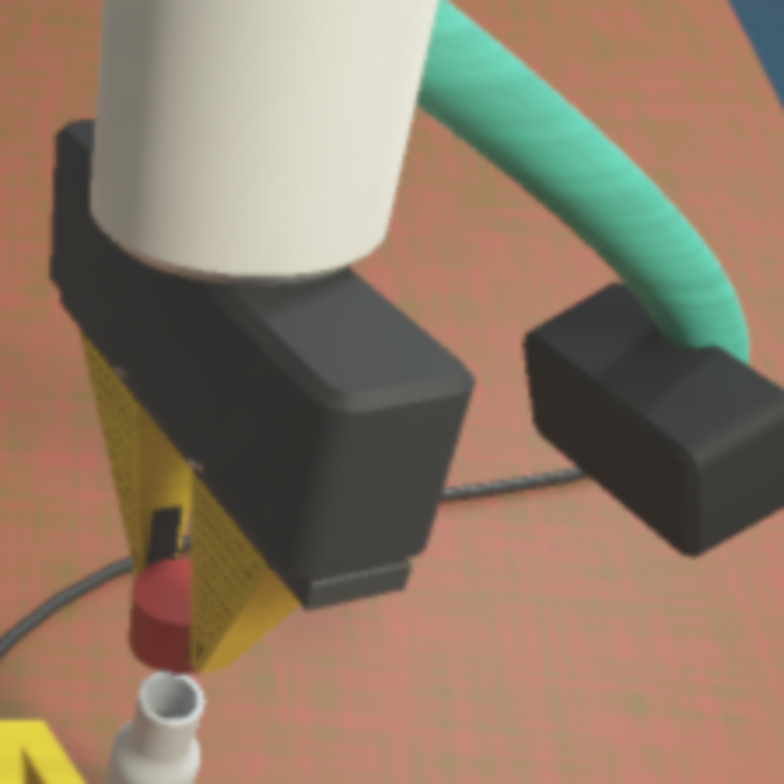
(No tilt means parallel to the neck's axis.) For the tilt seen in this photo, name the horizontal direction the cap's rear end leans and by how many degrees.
Left, 6°
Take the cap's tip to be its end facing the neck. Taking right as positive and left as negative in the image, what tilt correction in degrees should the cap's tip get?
-6°
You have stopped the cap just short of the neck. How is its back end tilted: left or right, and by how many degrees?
Left, 6°
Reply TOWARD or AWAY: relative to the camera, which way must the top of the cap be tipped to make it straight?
TOWARD
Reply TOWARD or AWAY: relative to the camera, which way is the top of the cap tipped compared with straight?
AWAY
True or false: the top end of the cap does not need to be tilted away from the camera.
True
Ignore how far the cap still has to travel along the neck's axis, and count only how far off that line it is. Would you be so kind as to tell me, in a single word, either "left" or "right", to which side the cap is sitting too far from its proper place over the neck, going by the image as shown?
left
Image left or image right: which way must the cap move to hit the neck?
Image right
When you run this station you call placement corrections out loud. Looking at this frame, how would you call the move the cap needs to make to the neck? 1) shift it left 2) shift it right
2
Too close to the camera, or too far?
Too far.
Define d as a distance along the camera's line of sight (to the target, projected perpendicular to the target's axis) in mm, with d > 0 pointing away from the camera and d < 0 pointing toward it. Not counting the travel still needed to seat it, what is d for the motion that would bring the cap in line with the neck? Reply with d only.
-4.3
